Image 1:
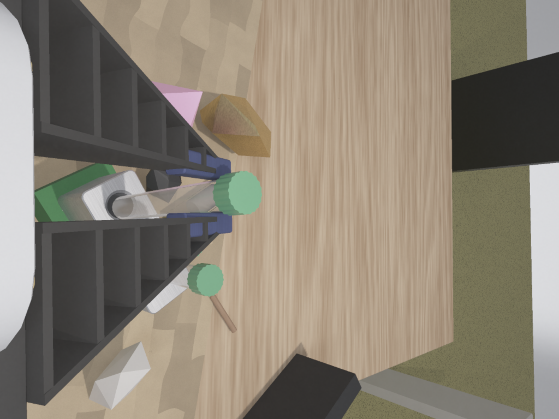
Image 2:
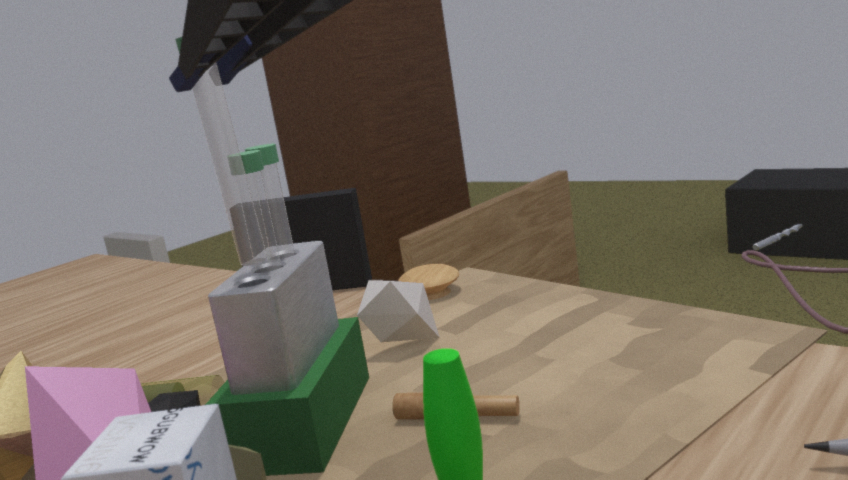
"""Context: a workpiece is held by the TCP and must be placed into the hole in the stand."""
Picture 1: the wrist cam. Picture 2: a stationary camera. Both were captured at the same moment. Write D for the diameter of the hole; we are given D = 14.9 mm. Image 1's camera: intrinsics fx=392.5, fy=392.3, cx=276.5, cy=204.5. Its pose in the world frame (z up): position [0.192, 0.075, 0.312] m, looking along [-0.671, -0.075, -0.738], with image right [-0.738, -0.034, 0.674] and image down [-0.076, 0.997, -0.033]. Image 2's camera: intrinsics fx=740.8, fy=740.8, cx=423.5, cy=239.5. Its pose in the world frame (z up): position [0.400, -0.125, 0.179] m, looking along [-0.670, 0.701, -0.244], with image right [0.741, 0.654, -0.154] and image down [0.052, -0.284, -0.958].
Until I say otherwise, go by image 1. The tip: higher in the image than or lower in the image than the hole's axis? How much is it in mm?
Lower, 1 mm
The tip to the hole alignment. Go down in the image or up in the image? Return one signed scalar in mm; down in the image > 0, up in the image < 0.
-1
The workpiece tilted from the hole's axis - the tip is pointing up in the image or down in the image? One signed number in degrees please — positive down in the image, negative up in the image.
1
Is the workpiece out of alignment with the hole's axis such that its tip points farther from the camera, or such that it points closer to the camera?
Closer
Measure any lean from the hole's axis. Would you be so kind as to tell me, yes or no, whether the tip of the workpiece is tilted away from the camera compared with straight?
No
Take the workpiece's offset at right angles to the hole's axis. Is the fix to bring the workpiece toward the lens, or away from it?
Away from the lens, 3 mm.
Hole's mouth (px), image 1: (121, 205)
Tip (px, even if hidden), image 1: (123, 207)
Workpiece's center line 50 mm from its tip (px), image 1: (169, 202)
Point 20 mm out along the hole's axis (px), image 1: (136, 204)
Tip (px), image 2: (254, 261)
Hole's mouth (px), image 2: (252, 281)
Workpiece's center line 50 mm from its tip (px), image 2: (226, 156)
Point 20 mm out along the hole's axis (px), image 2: (243, 240)
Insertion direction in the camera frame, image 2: [0.15, 0.96, 0.24]
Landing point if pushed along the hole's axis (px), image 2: (258, 280)
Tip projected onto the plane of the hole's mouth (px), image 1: (116, 208)
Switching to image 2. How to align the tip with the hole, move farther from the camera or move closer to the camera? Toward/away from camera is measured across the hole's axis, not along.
Farther
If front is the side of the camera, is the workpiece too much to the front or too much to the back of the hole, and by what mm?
Too much to the front, 1 mm.
